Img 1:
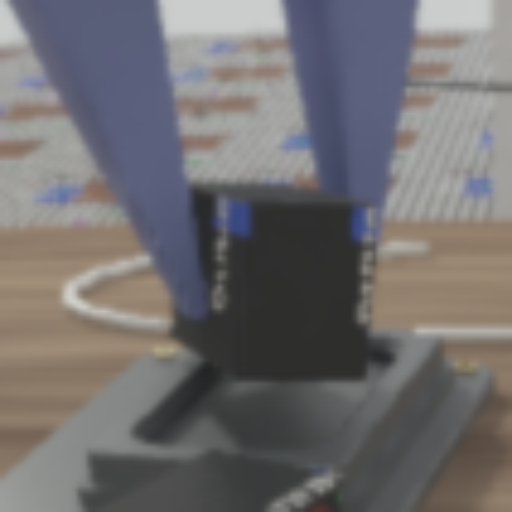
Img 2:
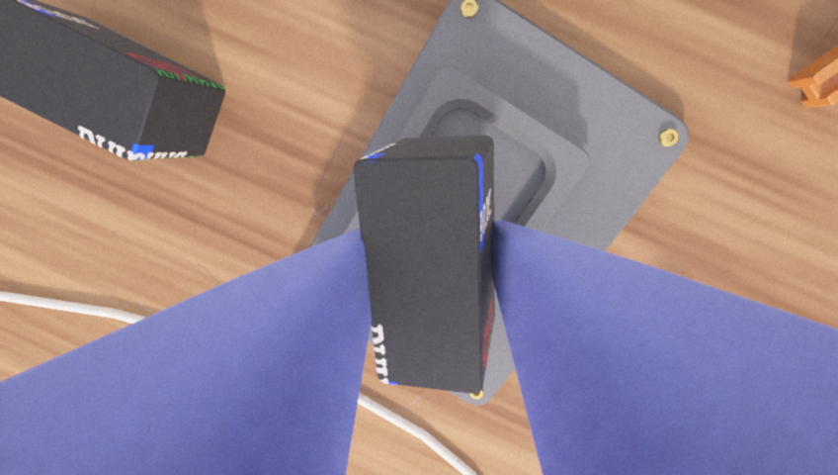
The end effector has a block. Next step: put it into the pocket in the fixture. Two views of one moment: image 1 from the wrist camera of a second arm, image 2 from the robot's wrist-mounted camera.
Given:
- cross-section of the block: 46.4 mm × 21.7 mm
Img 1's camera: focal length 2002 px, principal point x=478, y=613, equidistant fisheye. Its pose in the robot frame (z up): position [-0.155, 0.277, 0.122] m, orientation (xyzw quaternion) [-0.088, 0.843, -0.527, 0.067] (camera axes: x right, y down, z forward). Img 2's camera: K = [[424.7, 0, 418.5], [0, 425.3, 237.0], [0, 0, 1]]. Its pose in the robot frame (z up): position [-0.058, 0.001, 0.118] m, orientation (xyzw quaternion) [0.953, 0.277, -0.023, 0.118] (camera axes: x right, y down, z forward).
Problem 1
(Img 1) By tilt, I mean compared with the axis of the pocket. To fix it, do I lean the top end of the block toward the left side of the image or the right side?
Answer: Left side
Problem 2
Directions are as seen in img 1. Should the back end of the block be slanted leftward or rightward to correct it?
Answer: It should be slanted leftward.
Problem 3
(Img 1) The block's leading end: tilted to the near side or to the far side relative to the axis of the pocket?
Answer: Near side
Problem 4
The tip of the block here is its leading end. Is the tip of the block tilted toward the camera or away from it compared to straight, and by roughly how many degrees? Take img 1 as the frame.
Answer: Toward the camera, 10°
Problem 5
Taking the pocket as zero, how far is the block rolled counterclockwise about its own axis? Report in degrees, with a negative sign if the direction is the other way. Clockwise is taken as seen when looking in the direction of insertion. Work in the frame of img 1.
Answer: 34
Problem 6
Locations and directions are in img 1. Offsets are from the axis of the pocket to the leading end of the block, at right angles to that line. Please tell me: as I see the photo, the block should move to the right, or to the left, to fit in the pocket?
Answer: To the right
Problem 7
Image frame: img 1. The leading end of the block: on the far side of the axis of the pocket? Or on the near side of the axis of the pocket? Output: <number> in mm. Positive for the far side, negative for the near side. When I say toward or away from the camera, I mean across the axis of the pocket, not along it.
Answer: 0.7
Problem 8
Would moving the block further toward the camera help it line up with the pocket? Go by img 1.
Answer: Yes
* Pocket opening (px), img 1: x=275, y=386
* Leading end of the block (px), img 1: x=263, y=358
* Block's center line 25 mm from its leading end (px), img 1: x=271, y=207
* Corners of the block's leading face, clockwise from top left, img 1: x=170, y=338, x=285, y=339, x=366, y=381, x=237, y=381
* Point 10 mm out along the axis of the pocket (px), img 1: x=272, y=328
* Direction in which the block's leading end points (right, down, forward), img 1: [-0.07, 0.96, 0.27]
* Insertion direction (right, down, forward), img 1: [0.02, 0.90, 0.44]
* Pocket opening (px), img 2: x=443, y=226
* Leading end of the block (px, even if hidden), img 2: x=449, y=234
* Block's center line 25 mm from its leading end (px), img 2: x=424, y=279
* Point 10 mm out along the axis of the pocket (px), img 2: x=441, y=234
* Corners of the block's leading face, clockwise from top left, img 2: x=400, y=140, x=491, y=136, x=493, y=320, x=414, y=314
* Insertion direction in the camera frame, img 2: [0.11, -0.21, 0.97]
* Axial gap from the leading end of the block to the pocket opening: 4.7 mm
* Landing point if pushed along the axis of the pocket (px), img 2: x=449, y=230
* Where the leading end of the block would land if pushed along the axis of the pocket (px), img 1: x=264, y=385
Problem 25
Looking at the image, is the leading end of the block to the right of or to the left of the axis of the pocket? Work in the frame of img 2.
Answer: Right
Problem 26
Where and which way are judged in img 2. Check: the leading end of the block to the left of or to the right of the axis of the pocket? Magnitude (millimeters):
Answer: Right, 1.6 mm
